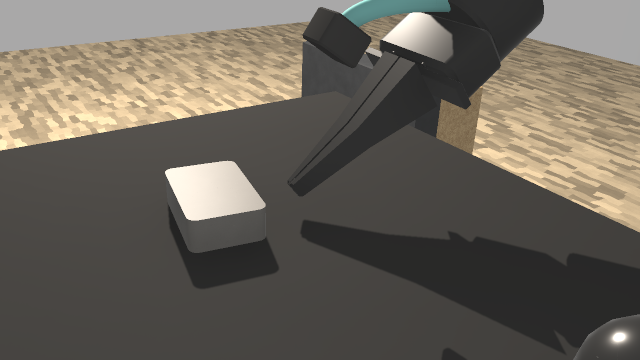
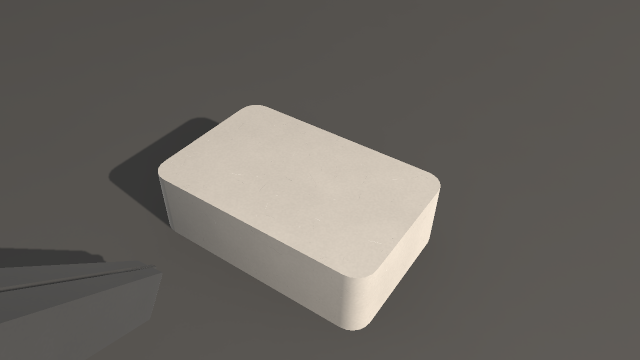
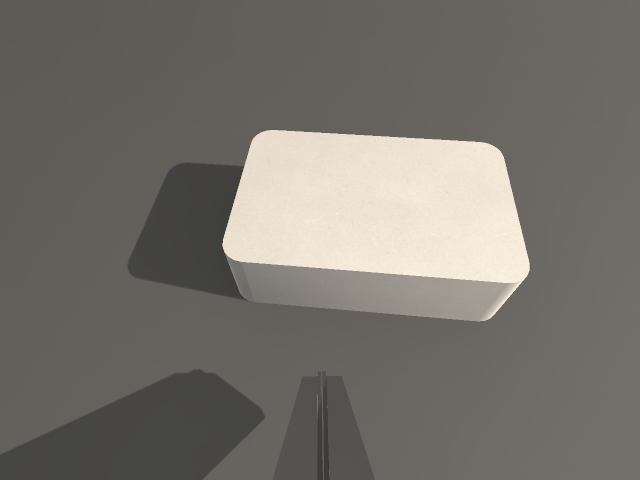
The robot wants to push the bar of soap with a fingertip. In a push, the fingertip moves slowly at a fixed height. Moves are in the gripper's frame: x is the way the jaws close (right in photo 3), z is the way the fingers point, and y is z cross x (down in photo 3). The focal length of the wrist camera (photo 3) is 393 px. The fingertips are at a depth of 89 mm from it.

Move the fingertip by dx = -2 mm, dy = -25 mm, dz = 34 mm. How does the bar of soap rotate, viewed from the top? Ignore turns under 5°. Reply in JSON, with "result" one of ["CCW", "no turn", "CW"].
{"result": "CW"}

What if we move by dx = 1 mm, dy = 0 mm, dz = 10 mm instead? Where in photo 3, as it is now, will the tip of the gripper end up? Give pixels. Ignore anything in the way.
(325, 368)
